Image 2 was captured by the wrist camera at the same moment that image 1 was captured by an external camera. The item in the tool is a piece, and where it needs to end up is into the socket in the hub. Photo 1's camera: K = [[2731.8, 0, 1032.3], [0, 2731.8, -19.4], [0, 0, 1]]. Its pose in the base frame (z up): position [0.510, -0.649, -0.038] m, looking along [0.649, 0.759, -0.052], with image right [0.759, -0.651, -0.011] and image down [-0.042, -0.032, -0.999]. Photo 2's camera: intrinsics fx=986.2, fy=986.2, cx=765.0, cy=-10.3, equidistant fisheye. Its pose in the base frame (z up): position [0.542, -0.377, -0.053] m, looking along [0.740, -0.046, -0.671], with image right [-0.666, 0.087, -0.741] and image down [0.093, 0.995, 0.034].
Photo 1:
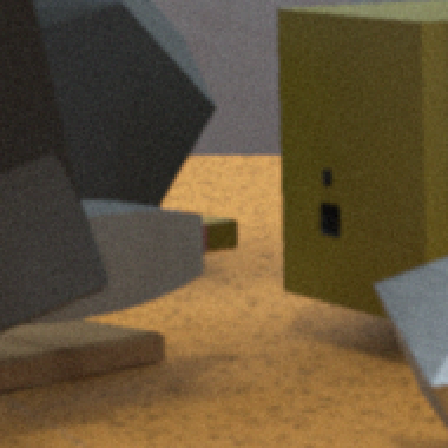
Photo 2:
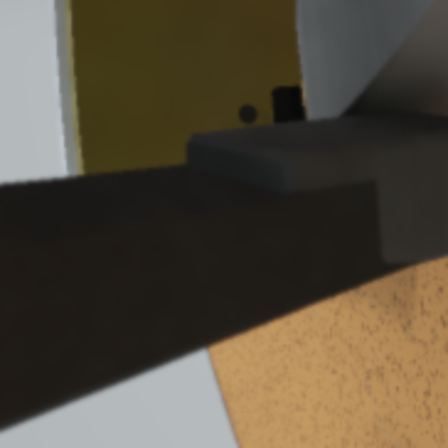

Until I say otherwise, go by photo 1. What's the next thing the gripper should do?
Swing the piece's rear end 2° up in the image and 16° away from the camera, pivoting on its tip. Move the piece 1.1 mm away from the camera. Then slide it straight in.
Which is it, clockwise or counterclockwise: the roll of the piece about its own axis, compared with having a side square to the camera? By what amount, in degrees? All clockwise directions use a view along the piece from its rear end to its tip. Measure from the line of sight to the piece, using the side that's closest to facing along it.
clockwise, 11°
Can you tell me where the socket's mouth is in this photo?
(329, 219)
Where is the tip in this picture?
(223, 231)
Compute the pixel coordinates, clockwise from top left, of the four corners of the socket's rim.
(318, 200), (340, 205), (341, 239), (319, 234)
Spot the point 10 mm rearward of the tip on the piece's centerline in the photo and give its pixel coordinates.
(146, 244)
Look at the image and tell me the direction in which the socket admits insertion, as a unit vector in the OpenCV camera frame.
[0.76, -0.04, 0.65]
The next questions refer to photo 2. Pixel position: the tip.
(320, 101)
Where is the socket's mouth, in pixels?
(289, 110)
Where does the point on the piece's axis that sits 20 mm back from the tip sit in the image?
(383, 29)
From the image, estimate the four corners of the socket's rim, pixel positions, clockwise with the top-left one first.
(270, 87), (303, 84), (308, 133), (275, 136)
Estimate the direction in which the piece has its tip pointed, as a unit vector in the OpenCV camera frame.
[-0.62, 0.37, 0.70]
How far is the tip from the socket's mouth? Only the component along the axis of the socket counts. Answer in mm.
12.7 mm
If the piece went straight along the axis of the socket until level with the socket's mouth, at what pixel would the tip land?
(287, 100)
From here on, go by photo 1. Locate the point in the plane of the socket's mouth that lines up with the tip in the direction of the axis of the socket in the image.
(334, 219)
